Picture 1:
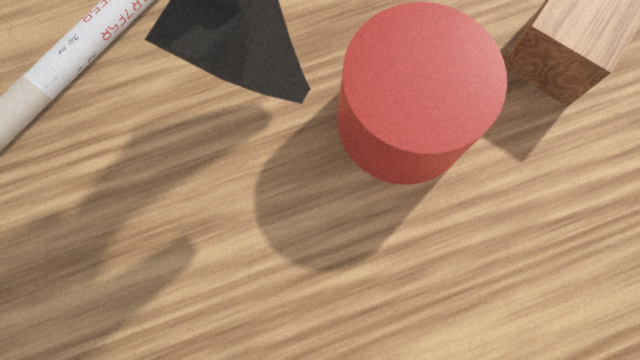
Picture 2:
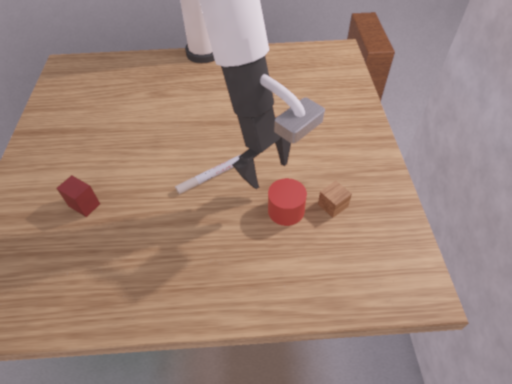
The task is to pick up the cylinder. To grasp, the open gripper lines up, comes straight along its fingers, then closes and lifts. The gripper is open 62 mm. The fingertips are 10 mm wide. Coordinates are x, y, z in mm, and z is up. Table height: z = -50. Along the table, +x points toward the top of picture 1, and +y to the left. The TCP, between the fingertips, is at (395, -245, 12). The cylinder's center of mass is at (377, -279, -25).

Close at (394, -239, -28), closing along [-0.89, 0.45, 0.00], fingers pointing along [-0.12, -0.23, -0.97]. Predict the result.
The fingers miss it, and close on air.
